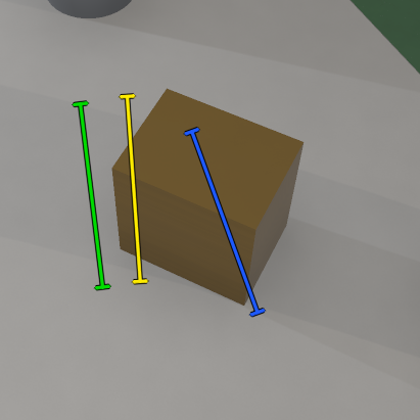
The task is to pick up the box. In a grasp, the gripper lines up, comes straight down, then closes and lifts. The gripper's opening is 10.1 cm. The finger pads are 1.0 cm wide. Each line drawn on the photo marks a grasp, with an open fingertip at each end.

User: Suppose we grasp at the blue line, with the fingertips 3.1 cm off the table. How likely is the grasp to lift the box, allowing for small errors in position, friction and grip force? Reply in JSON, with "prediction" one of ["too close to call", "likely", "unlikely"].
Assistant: {"prediction": "likely"}
